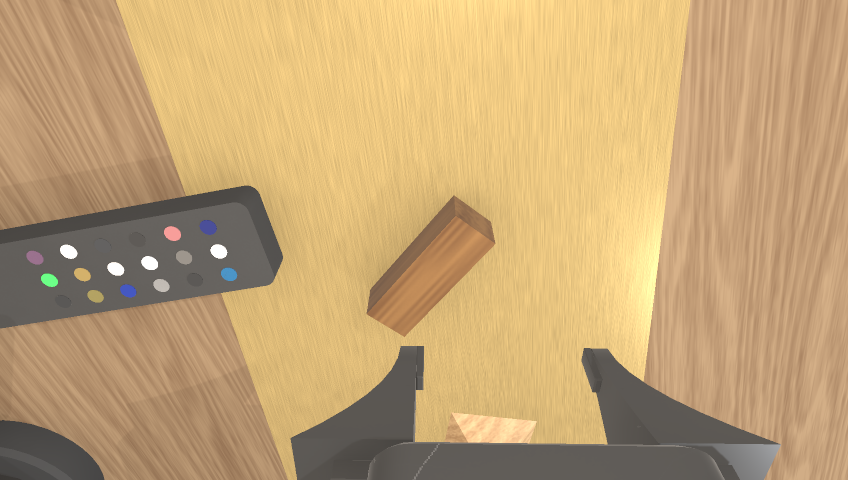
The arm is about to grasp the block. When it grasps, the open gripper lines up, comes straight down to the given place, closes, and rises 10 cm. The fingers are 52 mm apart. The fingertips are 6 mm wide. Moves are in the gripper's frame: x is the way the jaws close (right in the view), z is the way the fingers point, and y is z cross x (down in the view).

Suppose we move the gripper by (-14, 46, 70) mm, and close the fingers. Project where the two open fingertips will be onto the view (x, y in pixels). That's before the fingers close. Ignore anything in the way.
(395, 325) and (503, 326)

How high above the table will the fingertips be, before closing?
10 mm

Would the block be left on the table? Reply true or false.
true

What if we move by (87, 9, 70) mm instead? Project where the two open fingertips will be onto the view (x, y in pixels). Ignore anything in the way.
(620, 264) and (736, 265)

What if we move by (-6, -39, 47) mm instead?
(409, 183) and (550, 185)

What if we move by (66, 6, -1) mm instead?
(620, 368) and (777, 370)

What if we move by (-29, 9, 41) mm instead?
(351, 298) and (480, 299)
